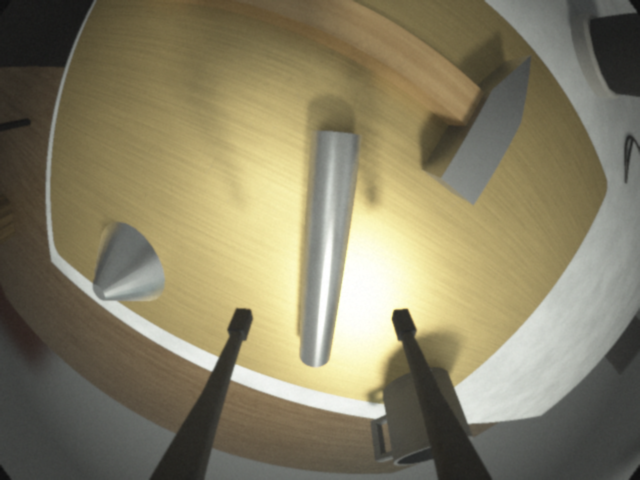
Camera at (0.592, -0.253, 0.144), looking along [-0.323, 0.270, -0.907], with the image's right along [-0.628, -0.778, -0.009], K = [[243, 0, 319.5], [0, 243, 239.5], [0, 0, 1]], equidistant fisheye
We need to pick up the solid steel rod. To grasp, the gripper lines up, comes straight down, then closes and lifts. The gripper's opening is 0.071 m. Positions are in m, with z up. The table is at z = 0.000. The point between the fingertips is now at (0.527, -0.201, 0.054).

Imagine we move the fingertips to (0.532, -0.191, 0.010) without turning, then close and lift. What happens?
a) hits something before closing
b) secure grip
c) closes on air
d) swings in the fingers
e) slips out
b
